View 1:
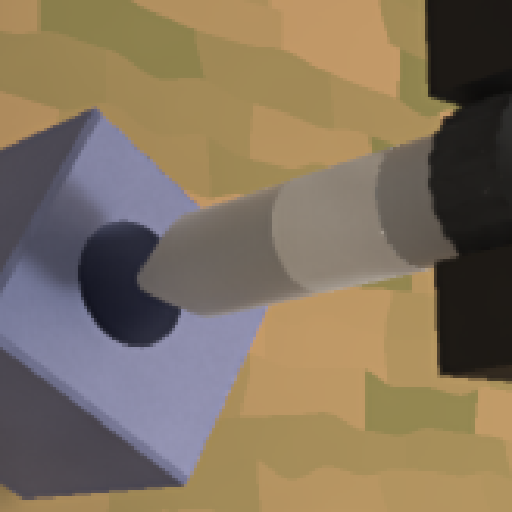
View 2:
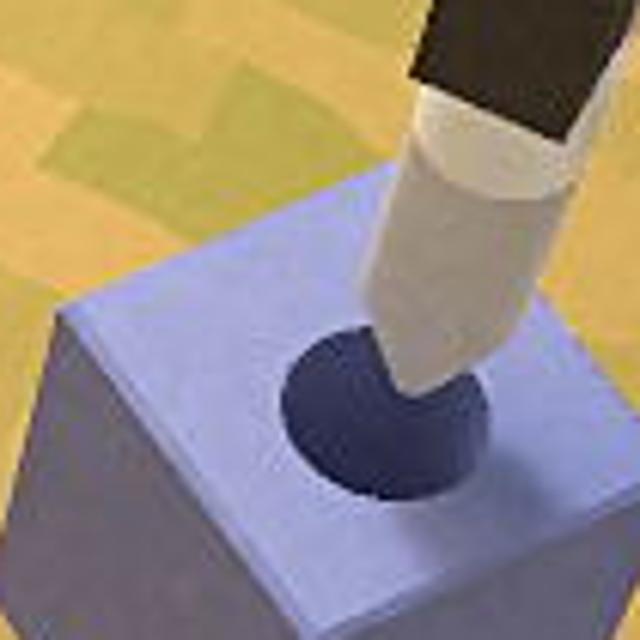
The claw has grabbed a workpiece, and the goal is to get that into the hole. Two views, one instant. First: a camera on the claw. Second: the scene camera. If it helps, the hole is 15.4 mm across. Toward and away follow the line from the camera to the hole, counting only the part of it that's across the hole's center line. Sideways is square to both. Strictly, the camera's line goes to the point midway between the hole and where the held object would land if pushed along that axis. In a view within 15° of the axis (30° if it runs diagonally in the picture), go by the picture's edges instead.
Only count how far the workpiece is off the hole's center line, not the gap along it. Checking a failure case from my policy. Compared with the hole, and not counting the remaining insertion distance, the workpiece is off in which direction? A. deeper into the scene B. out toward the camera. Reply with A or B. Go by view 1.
B
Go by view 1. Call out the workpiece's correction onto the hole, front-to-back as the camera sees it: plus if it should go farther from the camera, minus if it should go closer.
+1.0 mm
